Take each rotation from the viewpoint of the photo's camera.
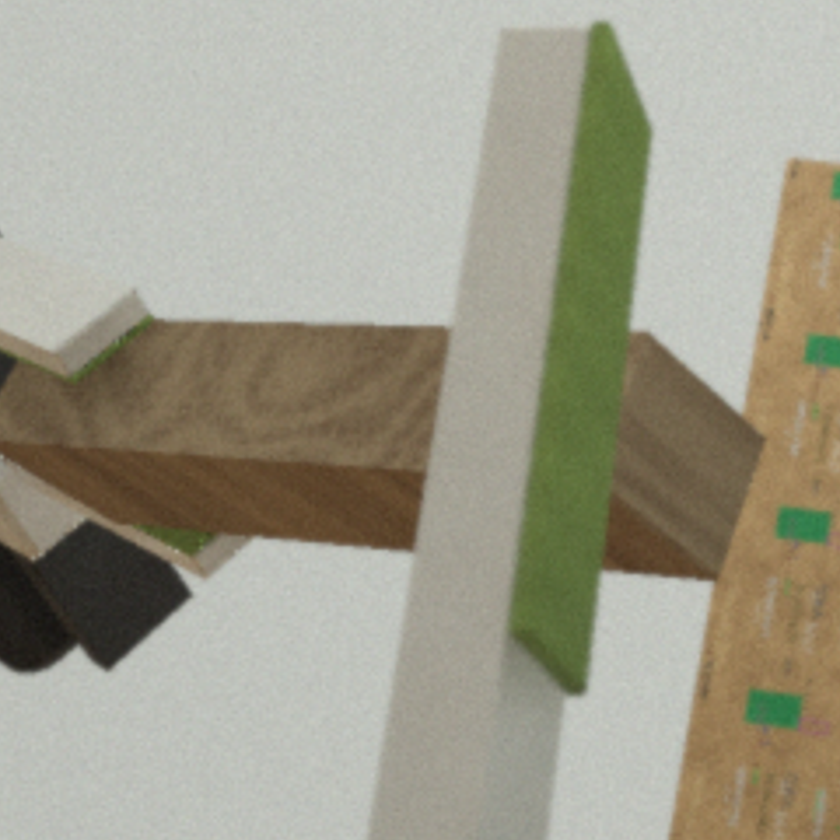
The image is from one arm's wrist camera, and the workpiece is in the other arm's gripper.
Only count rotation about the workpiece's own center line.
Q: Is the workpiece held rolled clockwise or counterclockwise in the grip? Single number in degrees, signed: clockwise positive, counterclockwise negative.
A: -19
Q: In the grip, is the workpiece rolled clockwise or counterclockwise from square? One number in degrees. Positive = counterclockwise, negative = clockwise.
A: 19
